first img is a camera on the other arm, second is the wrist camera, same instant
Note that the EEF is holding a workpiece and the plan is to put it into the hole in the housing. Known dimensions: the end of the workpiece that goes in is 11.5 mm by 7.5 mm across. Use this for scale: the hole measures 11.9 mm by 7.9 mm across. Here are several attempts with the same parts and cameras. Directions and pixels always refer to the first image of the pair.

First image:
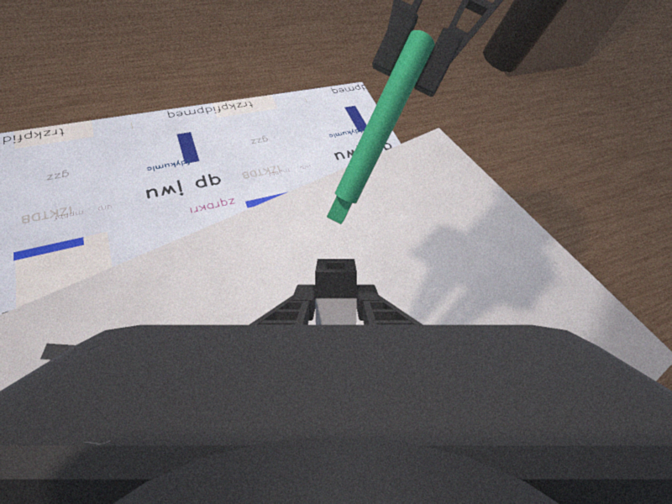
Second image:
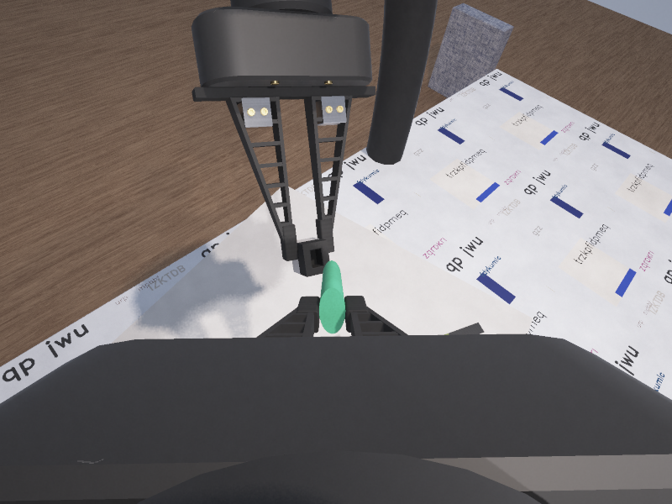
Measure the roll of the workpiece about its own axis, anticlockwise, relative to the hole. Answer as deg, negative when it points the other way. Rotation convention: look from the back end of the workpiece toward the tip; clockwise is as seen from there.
-7
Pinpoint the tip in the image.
[335, 219]
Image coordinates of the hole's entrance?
[335, 265]
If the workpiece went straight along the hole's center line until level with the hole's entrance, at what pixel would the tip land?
[335, 260]

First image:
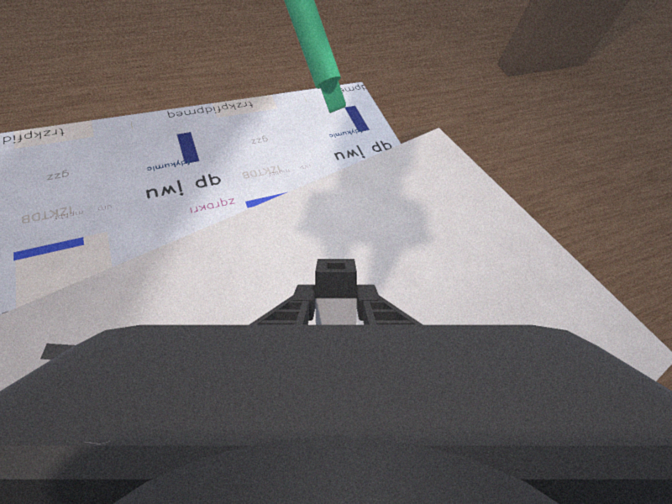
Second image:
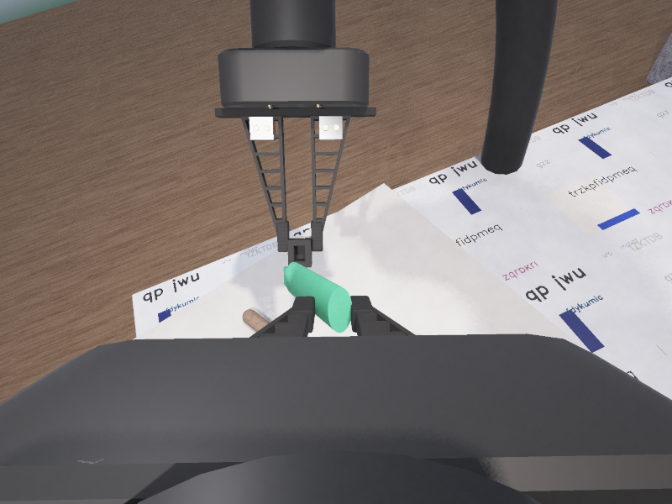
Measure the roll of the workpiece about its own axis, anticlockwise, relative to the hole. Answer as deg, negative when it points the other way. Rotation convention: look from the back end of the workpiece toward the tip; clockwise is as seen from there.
0
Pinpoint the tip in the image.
[337, 109]
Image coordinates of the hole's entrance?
[335, 265]
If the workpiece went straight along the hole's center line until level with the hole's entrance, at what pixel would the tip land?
[337, 263]

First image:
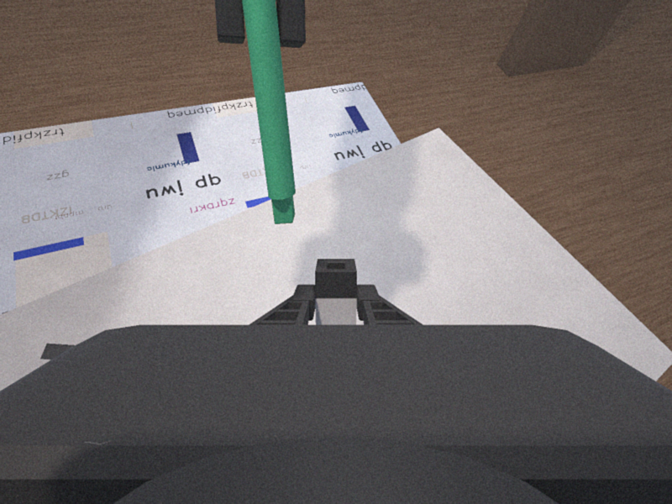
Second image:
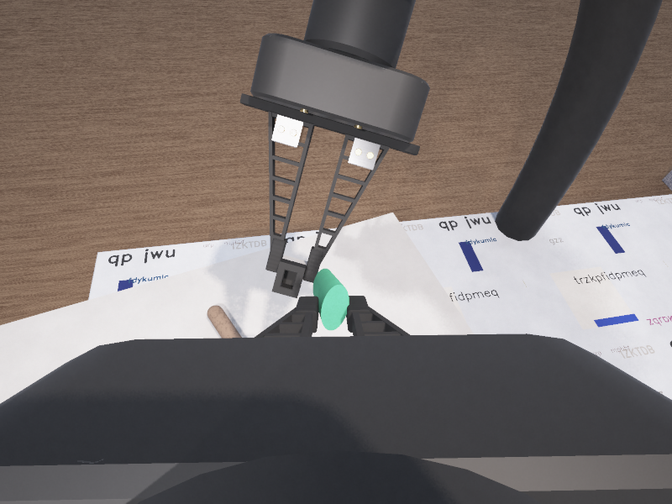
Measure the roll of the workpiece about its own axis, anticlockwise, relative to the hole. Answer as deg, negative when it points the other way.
+1
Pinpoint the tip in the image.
[285, 219]
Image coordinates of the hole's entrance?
[335, 265]
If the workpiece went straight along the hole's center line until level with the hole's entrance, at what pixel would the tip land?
[286, 271]
